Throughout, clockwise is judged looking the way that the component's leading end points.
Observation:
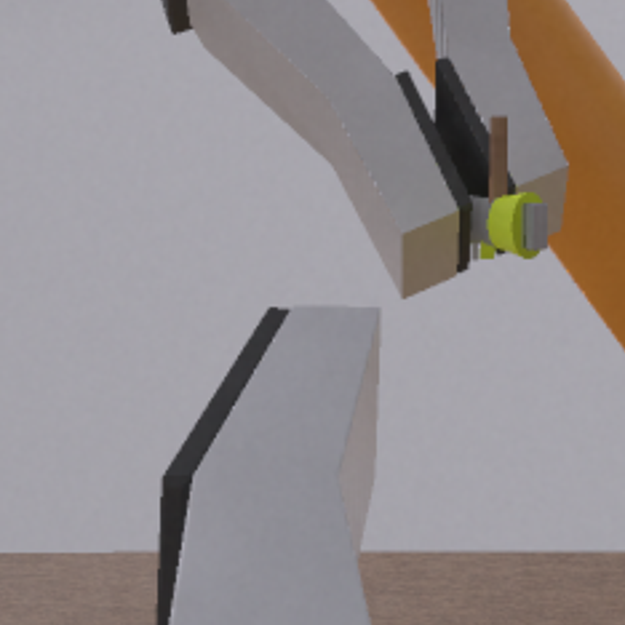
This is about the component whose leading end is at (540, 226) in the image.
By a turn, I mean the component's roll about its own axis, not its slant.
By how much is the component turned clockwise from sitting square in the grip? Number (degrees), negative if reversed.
-19
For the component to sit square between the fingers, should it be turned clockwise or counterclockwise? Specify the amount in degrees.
Clockwise, 19°
